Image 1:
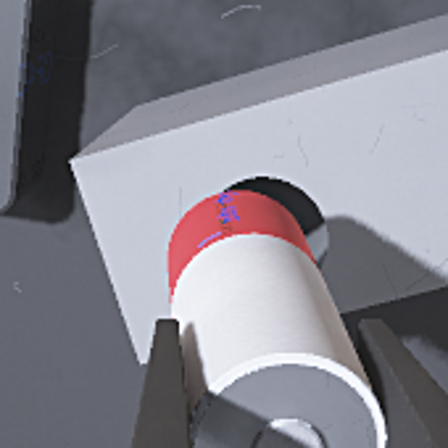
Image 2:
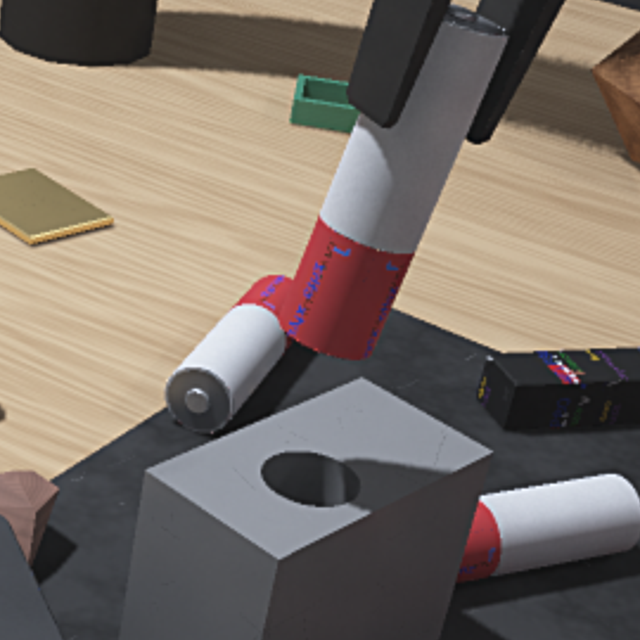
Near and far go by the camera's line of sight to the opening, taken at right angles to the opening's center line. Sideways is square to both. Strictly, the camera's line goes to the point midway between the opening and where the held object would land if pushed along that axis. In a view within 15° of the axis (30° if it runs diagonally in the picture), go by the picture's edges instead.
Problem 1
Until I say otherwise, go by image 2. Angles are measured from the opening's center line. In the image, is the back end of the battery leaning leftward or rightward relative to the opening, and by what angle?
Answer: Rightward, 10°
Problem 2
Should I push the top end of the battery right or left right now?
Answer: Left
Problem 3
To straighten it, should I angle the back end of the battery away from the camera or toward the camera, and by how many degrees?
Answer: Toward the camera, 8 degrees
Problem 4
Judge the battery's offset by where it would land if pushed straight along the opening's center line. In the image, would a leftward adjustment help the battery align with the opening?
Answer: No
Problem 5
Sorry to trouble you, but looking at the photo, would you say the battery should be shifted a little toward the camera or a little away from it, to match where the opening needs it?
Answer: toward
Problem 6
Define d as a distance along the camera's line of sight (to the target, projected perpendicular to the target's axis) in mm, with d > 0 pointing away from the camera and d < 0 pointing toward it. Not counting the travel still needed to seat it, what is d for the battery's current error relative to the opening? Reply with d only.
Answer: 5
